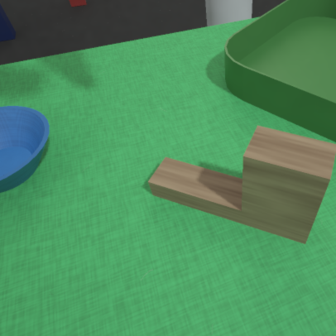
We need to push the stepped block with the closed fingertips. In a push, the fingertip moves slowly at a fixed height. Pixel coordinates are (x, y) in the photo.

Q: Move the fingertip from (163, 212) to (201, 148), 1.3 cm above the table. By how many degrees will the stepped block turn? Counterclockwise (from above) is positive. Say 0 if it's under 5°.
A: -38
